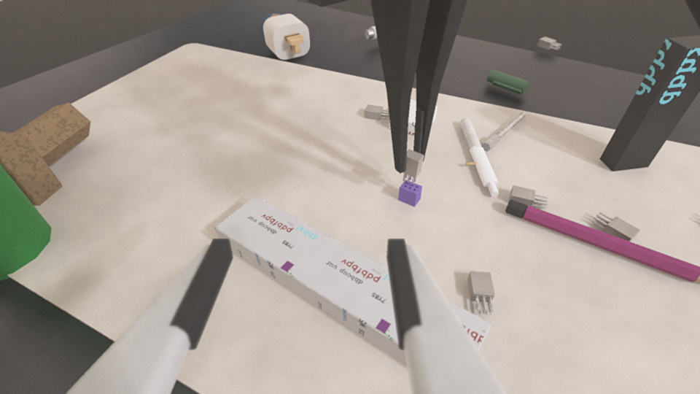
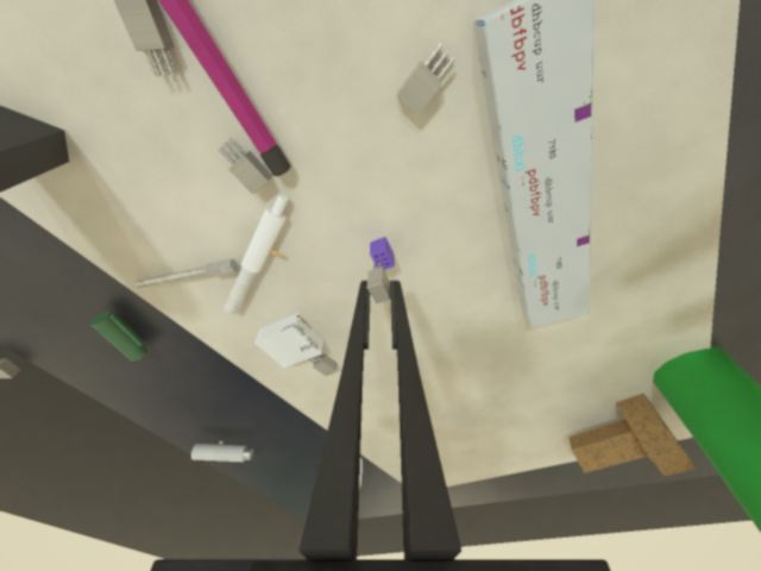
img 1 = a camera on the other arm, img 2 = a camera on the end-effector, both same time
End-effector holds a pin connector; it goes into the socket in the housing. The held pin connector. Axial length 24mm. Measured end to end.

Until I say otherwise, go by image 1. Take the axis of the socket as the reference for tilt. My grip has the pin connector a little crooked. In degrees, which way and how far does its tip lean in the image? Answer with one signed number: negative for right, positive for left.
2.7°

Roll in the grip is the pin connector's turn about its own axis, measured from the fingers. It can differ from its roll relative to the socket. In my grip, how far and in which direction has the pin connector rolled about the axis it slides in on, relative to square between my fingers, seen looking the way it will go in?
23.3° counterclockwise

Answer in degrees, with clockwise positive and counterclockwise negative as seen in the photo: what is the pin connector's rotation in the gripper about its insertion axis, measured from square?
-23.3°

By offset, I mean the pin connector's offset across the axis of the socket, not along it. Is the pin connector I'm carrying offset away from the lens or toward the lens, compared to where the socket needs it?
It's offset away from the lens.

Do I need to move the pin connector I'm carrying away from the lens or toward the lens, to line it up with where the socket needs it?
I need to move it toward the lens.

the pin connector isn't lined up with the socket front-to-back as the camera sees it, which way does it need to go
forward, toward the camera

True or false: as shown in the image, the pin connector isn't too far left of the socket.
False

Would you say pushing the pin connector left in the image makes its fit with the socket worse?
Yes

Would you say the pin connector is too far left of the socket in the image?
Yes
